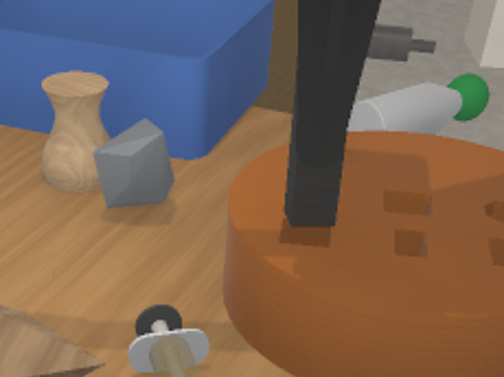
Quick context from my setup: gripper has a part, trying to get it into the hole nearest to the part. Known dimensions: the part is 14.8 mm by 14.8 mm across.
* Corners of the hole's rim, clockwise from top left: [282, 218], [331, 222], [330, 247], [278, 242]
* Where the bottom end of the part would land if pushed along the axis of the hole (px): [306, 233]
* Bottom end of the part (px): [308, 219]
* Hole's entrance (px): [305, 232]
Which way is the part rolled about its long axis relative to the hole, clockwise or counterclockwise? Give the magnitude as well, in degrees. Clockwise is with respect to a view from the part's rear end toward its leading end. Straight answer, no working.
12° counterclockwise
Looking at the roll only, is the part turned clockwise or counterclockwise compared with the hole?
Counterclockwise
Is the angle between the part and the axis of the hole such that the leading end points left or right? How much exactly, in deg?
2° right
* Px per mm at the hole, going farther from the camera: 1.5
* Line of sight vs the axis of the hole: 61°
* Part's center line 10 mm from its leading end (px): [312, 189]
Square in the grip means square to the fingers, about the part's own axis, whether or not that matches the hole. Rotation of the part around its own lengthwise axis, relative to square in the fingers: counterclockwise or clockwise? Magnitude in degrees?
12° counterclockwise
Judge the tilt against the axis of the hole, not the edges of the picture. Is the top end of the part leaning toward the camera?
No
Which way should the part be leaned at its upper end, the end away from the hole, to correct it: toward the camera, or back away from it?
Toward the camera
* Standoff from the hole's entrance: 5 mm
